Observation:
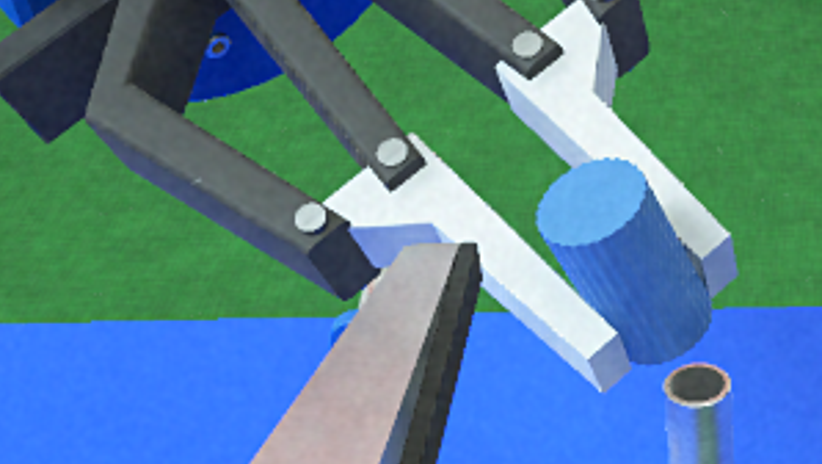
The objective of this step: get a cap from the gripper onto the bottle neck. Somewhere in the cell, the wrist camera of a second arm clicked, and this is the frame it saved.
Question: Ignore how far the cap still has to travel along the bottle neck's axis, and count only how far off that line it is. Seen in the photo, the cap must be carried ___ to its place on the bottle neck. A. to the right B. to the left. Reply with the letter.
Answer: A
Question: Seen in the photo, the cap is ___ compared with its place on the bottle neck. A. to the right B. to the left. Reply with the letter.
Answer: B
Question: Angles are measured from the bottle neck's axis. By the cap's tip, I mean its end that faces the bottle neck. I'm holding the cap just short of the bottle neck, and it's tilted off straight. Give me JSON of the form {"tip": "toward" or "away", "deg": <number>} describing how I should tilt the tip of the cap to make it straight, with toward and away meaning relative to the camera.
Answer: {"tip": "toward", "deg": 11}
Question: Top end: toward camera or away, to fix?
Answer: away
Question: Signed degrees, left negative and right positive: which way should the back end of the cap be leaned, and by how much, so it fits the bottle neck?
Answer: +18°
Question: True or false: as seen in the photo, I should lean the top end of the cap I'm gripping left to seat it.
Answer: False
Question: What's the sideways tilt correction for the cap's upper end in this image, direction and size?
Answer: Right, 18°
